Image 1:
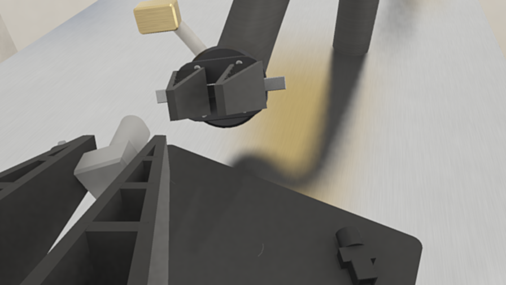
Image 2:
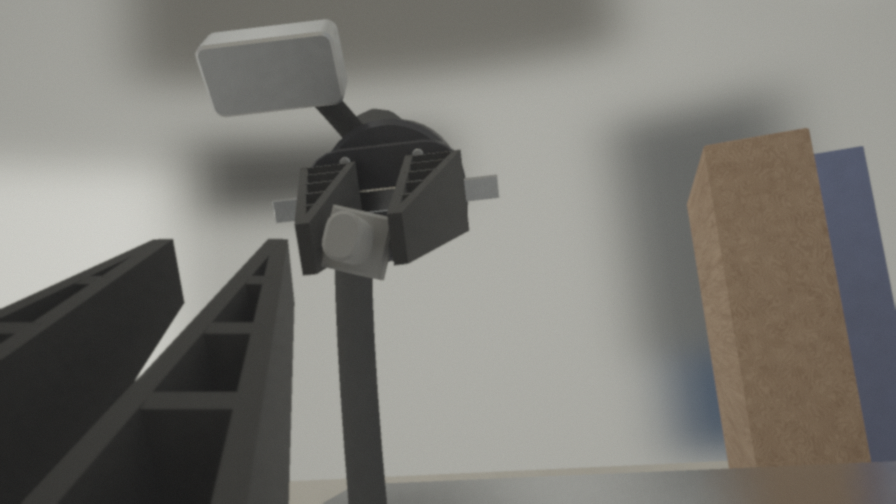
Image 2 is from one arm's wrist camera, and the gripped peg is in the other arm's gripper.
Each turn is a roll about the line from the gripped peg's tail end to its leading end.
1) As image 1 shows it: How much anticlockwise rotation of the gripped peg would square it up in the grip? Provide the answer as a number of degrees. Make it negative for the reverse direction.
-19.2
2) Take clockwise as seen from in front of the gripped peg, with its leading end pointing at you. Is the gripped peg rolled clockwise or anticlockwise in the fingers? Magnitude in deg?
clockwise, 19.2°
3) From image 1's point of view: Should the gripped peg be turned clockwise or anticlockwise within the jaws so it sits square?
clockwise
